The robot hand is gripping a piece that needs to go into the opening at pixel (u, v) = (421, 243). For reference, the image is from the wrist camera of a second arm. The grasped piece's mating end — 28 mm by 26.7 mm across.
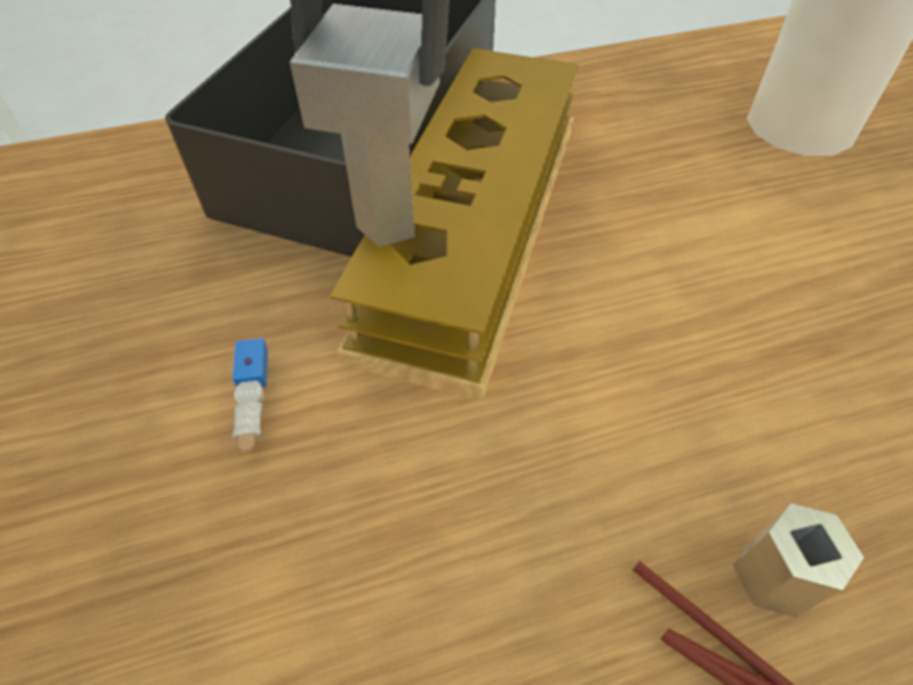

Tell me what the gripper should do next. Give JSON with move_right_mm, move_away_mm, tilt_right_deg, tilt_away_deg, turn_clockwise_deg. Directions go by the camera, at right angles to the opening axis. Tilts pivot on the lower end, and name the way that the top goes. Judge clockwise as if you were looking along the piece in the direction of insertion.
{"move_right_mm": 14.4, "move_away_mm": -8.2, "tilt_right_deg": 0, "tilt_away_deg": 1, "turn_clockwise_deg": 4}
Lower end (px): (388, 225)
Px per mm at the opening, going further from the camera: 1.5
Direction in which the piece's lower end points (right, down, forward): [0.00, 0.60, 0.80]
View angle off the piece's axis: 48°
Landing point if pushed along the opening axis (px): (389, 233)
